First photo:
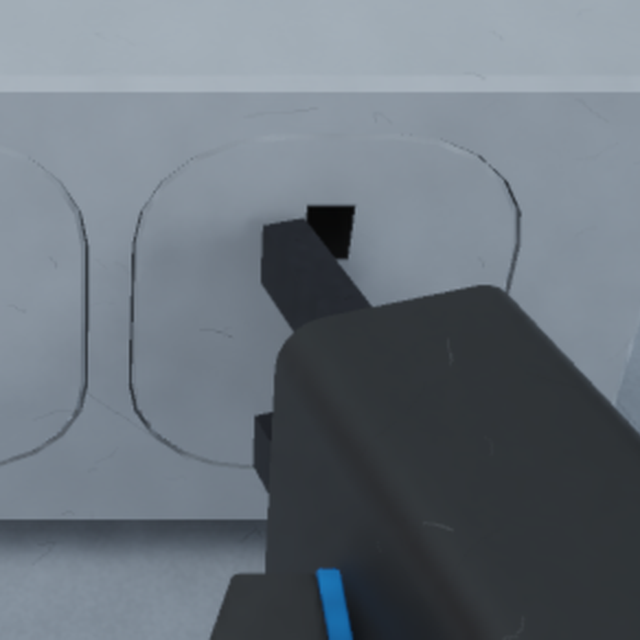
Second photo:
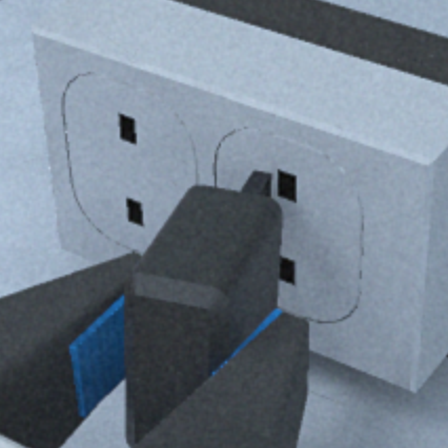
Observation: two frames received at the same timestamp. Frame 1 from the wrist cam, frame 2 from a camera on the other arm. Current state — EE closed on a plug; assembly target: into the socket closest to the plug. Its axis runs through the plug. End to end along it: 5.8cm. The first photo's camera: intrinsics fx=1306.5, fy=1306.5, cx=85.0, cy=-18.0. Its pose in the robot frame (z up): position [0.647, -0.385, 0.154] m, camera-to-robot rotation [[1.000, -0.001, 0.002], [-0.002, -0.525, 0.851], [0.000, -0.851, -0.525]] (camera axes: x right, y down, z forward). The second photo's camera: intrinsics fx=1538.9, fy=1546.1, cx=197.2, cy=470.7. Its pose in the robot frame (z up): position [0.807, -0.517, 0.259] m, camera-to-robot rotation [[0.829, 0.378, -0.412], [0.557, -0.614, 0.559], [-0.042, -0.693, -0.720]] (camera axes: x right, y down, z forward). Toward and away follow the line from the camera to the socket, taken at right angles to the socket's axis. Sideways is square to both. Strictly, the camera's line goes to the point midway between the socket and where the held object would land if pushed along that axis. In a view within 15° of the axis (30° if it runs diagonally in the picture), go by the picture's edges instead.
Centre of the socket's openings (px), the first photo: [317, 317]
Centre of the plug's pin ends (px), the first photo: [274, 343]
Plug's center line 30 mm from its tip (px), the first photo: [435, 593]
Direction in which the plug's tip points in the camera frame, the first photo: [-0.27, -0.38, 0.88]
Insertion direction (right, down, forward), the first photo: [0.00, -0.52, 0.85]
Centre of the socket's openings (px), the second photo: [286, 229]
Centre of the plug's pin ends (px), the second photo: [260, 231]
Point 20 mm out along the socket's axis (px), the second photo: [235, 281]
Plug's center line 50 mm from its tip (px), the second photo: [185, 359]
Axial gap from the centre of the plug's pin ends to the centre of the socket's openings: 3 mm
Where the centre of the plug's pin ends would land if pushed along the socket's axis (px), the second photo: [268, 222]
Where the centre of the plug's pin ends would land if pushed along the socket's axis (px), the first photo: [270, 317]
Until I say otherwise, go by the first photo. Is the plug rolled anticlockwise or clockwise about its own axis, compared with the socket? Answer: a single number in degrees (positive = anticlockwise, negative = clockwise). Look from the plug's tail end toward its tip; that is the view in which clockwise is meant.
0
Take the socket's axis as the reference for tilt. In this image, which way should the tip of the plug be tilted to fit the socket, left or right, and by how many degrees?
Right, 17 degrees
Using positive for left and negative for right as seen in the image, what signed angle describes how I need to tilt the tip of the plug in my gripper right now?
-17°
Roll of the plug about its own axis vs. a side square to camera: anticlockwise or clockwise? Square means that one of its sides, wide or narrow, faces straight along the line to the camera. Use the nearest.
Clockwise
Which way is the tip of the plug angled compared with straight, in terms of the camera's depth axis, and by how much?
Away from the camera, 5°
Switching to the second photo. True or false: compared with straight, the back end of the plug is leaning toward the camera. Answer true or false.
true
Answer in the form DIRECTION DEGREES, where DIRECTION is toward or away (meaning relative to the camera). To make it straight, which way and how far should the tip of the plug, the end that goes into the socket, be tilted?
toward 16
